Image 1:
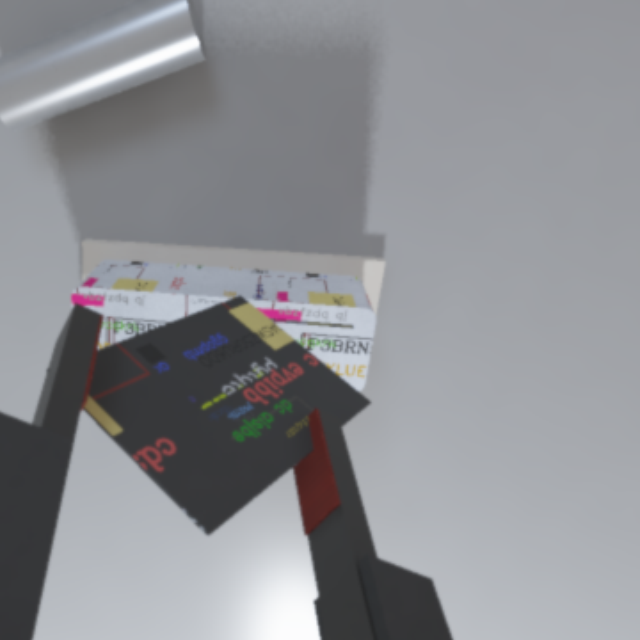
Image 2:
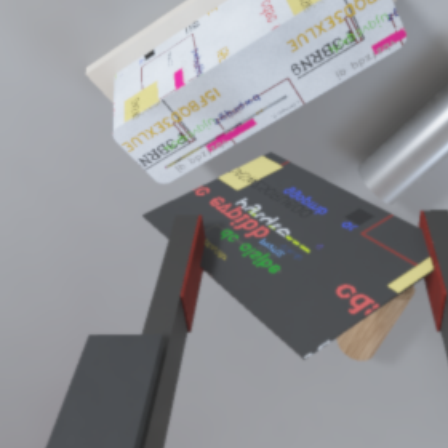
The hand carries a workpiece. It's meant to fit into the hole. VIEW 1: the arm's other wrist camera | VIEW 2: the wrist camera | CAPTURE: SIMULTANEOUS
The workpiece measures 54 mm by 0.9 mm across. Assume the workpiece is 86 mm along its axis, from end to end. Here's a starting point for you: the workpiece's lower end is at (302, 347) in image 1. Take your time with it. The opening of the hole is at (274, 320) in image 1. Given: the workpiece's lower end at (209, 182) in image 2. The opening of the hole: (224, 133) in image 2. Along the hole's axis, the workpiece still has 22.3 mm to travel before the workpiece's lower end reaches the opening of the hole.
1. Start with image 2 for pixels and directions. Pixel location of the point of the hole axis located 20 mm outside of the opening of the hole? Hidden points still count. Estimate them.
(231, 166)

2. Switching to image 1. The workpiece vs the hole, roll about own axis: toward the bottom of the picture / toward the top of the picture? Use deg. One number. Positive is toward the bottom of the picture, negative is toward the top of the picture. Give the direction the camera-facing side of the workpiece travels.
25.1

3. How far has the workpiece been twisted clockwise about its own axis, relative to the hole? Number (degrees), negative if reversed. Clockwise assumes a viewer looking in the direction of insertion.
25.1

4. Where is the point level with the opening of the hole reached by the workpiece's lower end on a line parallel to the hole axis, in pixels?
(300, 322)

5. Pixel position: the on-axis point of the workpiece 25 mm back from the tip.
(262, 369)

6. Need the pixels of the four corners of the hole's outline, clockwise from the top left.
(199, 312), (352, 324), (351, 328), (199, 316)

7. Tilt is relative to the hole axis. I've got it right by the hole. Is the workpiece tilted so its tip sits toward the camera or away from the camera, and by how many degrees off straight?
Tip away from the camera, 5.9°

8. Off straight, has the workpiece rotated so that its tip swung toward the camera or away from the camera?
Away from the camera

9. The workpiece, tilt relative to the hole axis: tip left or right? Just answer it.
Right

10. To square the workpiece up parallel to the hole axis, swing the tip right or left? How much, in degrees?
28.8° left

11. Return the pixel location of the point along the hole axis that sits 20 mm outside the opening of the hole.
(273, 341)

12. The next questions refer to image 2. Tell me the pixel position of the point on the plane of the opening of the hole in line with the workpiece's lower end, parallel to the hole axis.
(203, 144)

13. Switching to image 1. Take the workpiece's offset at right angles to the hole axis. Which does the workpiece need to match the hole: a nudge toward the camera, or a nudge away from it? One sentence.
It needs a nudge toward the camera.

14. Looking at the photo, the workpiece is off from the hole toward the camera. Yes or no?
No
